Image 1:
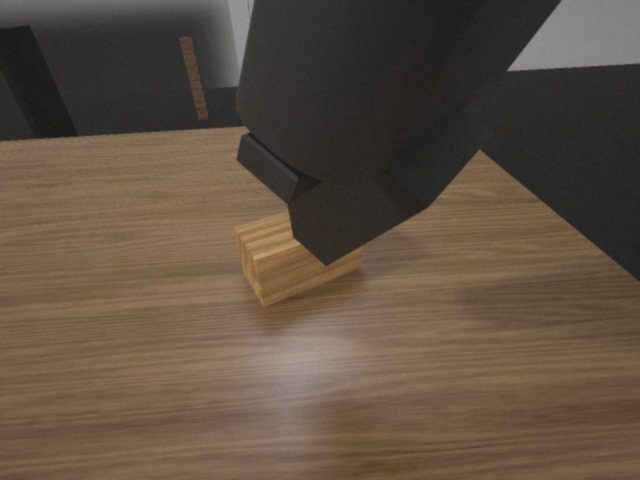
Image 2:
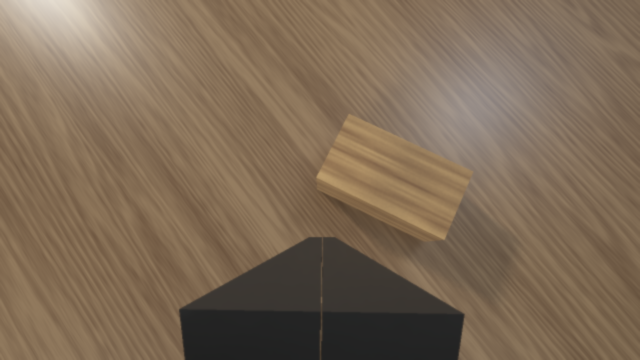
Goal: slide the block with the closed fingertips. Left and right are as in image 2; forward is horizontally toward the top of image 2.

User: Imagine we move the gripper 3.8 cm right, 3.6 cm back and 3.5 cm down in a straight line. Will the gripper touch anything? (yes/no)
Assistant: no
